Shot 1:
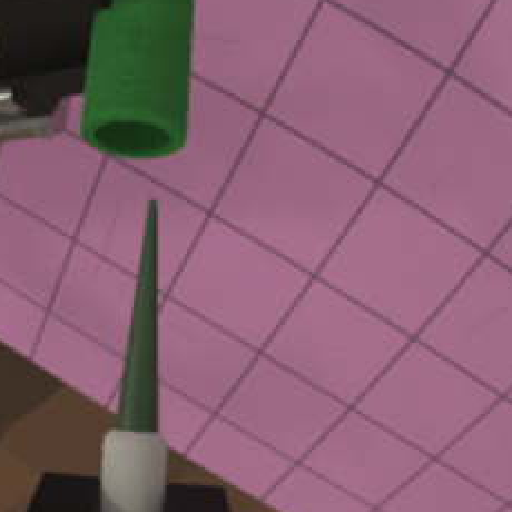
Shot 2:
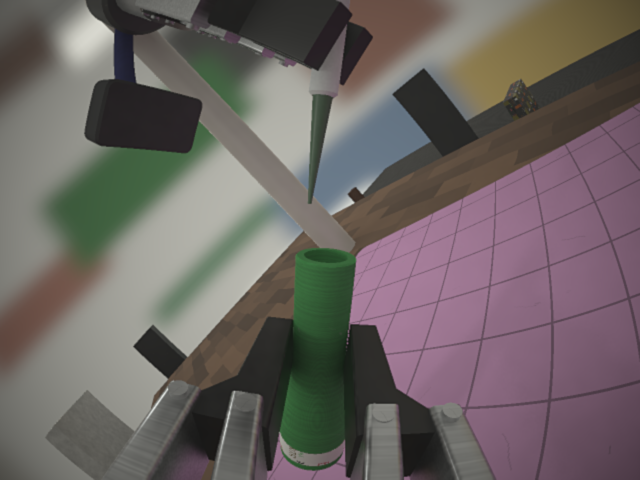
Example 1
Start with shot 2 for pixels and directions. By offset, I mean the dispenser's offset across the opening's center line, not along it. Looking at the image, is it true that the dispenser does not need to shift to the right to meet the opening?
No
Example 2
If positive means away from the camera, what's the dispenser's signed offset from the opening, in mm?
+7.8 mm
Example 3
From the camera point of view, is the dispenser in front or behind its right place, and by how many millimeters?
Behind, 7.8 mm
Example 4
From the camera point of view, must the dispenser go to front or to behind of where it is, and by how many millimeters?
To front, 7.8 mm
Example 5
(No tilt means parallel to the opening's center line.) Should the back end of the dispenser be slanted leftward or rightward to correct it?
It should be slanted leftward.
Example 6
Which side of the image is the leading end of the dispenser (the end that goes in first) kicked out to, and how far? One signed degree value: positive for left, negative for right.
3°
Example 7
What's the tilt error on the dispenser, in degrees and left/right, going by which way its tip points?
3° left
